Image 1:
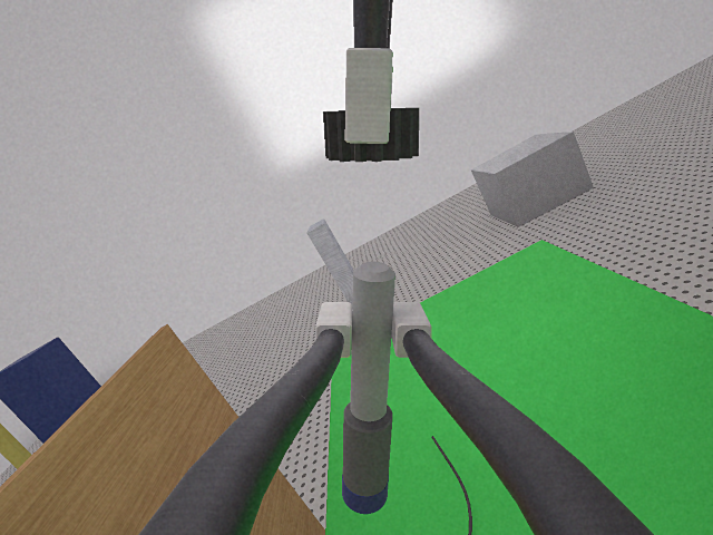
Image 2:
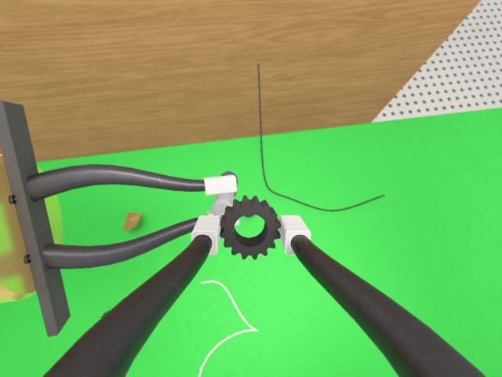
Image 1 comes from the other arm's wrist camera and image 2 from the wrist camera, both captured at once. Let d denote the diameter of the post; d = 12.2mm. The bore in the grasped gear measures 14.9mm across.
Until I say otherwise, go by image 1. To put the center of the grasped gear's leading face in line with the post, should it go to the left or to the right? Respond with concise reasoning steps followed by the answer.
Leading end at (372, 156), post at (374, 266)
Gap along the axis ≈ 28.7 mm
Pushed straight on, it lands at (368, 248)
Its miss has a component of 6.6 px to the left
Scale that way ≈ 3.3 px/mm
Offset = 6.6 / 3.3 = 2.0 mm
Answer: right
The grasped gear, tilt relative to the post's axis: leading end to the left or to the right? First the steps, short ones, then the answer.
Leading end at (372, 156)
10 mm back along its center line: (371, 120)
If it were straight, that would be at (373, 120)
The difference has a component of 2.2 px to the left
At about 3.53 px/mm, that's 2.2 / 3.53 = 0.6 mm
Its rear end leans asin(0.6 / 10) = 3° that way, so its leading end points to the right
Answer: right
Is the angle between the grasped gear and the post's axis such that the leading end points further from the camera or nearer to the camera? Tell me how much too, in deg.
nearer, 1 degree
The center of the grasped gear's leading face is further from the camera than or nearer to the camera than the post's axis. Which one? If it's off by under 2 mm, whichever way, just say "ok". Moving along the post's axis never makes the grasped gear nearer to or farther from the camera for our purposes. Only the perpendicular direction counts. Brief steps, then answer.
Image 1: leading end at (372, 156), post at (374, 266)
Image 2: leading end at (249, 222), post at (222, 210)
Let g be the gap along the axis, d the offset away from image 1's camera, and s the offset to the right in image 1
s ≈ -2.0 mm
In image 1 it looks 32.2 mm out along the axis: 0.92 g + 0.38 d = 32.2
In image 2 it looks 14.0 mm across the axis (right is positive): 0.97 d + 0.25 s = 14.0
Solving: g = 28.8 mm, d = 14.9 mm
Answer: further
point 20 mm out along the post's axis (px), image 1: (377, 197)
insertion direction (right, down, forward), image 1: [-0.02, 0.92, 0.38]
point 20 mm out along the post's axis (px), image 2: (219, 221)
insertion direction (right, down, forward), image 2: [-0.04, -0.22, 0.98]
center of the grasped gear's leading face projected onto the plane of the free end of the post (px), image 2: (247, 206)
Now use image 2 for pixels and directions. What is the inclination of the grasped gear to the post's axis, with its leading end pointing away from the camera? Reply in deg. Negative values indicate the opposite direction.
4
